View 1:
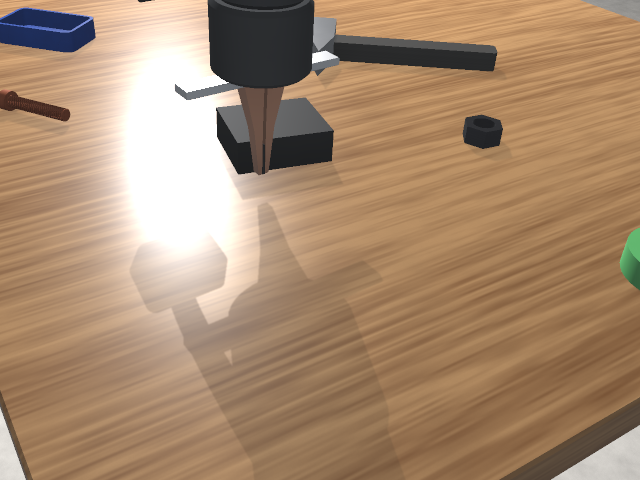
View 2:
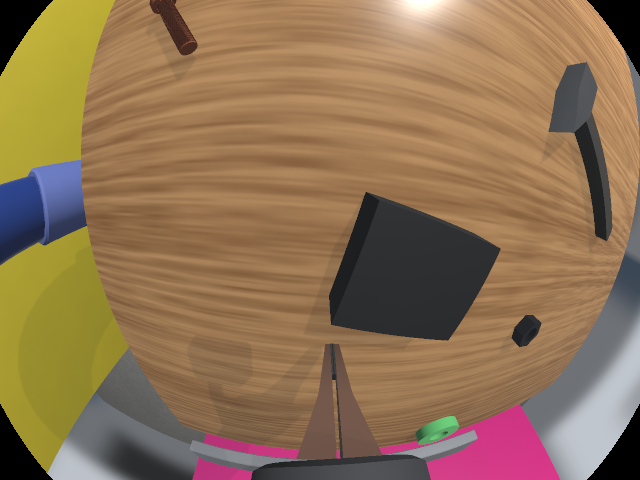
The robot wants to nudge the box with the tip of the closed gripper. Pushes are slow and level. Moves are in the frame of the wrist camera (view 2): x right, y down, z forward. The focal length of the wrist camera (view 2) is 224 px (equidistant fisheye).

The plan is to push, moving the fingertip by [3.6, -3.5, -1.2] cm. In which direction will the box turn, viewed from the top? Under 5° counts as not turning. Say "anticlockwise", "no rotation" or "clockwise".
no rotation

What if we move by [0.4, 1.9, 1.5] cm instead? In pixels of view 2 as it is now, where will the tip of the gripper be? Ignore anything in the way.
[335, 359]
